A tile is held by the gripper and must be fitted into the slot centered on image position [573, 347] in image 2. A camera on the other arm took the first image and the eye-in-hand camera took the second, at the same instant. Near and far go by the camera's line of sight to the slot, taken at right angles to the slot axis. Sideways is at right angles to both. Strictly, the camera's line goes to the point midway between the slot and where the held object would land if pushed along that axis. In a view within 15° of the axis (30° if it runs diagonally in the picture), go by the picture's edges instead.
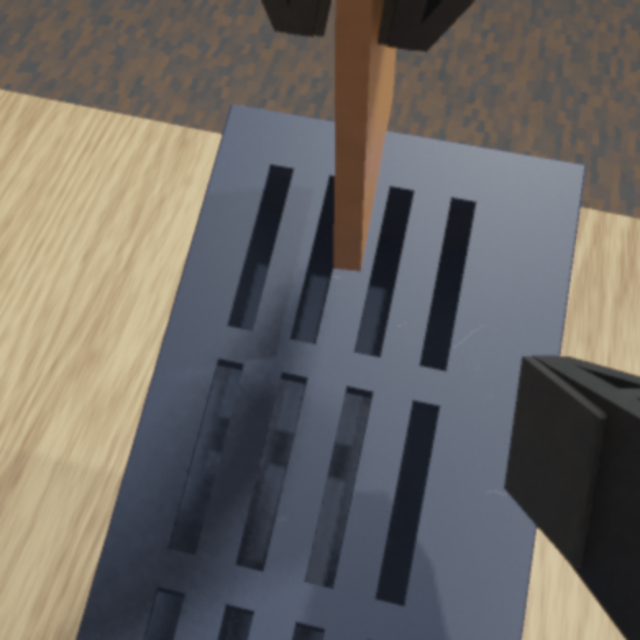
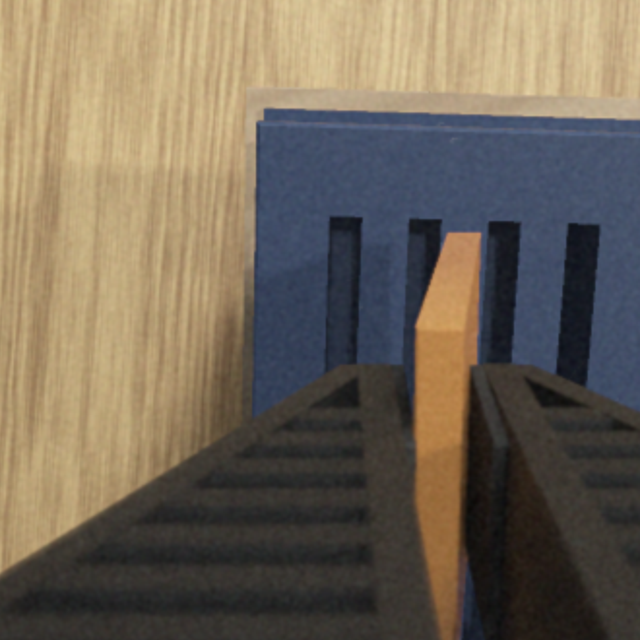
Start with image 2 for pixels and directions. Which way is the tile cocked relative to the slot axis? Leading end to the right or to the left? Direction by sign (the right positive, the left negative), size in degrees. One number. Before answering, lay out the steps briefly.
Leading end at x=460, y=368
50 mm back along its center line: x=438, y=505
If it were straight, that would be at x=516, y=521
The difference has a component of 77.8 px to the left
At about 12.77 px/mm, that's 77.8 / 12.77 = 6.1 mm
Its rear end leans asin(6.1 / 50) = 7° that way, so its leading end points to the right
So: 7
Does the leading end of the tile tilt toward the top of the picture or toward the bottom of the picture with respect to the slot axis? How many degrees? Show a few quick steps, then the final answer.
Leading end at x=460, y=368
50 mm back along its center line: x=438, y=505
If it were straight, that would be at x=516, y=521
The difference has a component of 14.0 px toward the top of the picture
At about 12.05 px/mm, that's 14.0 / 12.05 = 1.2 mm
Its rear end leans asin(1.2 / 50) = 1° that way, so its leading end points toward the bottom of the picture
So: Down, 1°
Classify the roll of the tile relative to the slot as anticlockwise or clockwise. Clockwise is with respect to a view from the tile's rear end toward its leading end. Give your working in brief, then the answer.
Across its leading end, its midline runs from x=444, y=368 to x=476, y=368
Matched to the slot, that would run from x=444, y=367 to x=476, y=369
So it's rolled about 2° anticlockwise
So: Anticlockwise
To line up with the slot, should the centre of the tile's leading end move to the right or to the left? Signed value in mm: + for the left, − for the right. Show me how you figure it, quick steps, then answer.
Leading end at x=460, y=368, slot at x=573, y=347
Gap along the axis ≈ 18.3 mm
Pushed straight in, it lands at x=447, y=332
Its miss has a component of 126.9 px to the left
Scale that way ≈ 8.12 px/mm
Offset = 126.9 / 8.12 = 15.6 mm
So: -15.6
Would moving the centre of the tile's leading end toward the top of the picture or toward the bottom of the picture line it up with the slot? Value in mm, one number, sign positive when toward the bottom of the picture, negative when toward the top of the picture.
1.9
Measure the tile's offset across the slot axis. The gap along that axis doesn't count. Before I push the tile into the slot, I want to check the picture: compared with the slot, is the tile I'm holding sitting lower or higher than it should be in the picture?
higher
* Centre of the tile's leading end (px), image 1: x=364, y=181
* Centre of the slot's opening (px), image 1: x=448, y=281
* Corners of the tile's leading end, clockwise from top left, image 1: x=367, y=97, x=392, y=98, x=360, y=272, x=334, y=269
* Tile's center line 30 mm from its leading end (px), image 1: x=371, y=14
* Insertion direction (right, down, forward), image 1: [0.07, 0.40, 0.91]
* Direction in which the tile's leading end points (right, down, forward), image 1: [0.18, 0.44, 0.88]
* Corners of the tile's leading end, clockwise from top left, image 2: x=448, y=232, x=480, y=232, x=472, y=498, x=441, y=496
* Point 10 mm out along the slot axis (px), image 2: x=587, y=366
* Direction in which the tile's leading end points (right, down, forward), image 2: [0.12, -0.28, 0.95]
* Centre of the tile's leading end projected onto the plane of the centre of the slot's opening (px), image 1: x=346, y=253
